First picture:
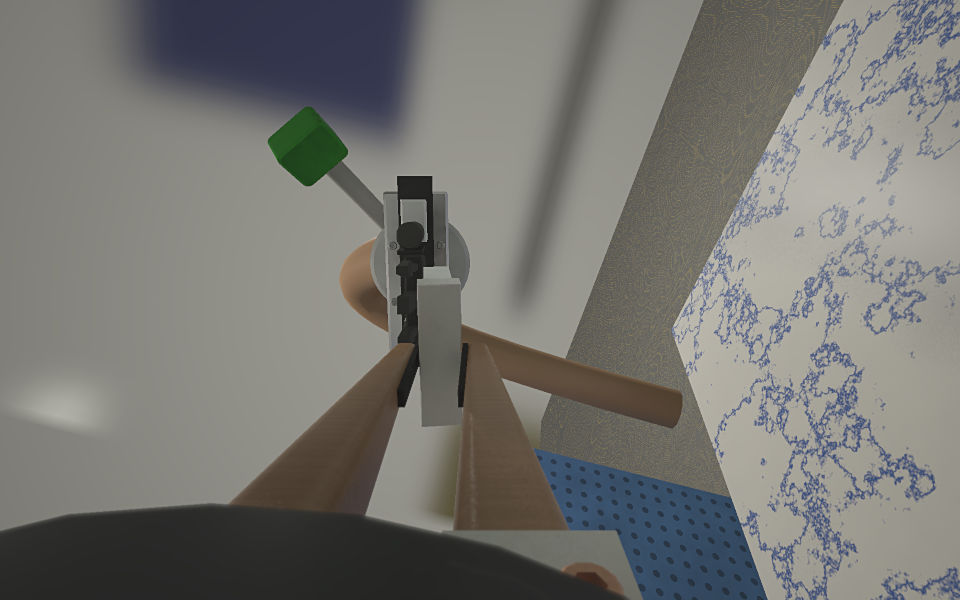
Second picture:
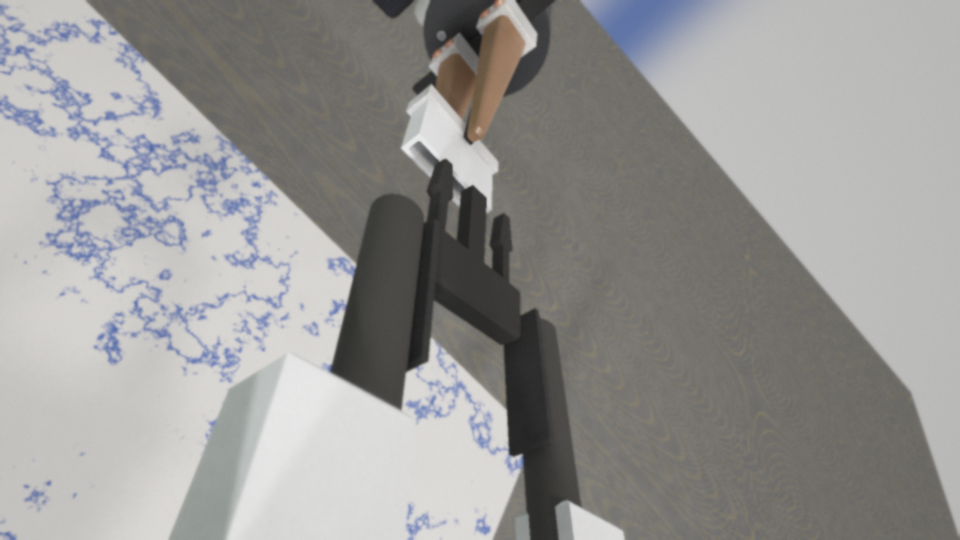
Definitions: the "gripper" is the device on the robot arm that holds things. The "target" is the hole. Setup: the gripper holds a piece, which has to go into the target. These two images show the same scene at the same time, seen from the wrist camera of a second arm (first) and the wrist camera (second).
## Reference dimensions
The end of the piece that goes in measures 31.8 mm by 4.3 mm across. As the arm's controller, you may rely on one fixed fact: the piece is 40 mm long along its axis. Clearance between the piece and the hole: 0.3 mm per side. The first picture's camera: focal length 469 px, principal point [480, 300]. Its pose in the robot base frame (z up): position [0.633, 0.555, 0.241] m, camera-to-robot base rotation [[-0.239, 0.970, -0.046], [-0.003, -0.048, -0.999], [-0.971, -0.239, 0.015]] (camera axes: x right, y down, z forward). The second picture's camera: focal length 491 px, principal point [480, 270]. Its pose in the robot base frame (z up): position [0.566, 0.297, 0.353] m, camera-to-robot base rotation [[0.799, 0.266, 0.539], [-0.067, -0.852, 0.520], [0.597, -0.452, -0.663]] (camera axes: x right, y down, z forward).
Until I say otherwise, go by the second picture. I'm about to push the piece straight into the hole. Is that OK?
Not yet. Swing the piece's rear end 10.4 deg nearer to the camera, pivoting on its leading end. Shift the piece 8.1 mm to the left and 8.7 mm further from the camera. Then push it straight in.
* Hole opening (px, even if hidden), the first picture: [437, 320]
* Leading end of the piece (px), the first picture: [402, 305]
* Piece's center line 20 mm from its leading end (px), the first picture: [411, 299]
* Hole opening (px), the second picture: [448, 180]
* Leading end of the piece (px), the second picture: [474, 193]
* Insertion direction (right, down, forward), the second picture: [0.03, -0.66, 0.75]
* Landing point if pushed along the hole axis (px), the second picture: [476, 159]
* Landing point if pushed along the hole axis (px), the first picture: [399, 320]
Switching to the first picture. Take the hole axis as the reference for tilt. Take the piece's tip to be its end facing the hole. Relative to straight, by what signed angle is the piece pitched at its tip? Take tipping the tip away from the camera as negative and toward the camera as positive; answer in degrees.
+7.2°
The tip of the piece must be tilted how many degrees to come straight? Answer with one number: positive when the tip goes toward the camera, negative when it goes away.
-7.2°
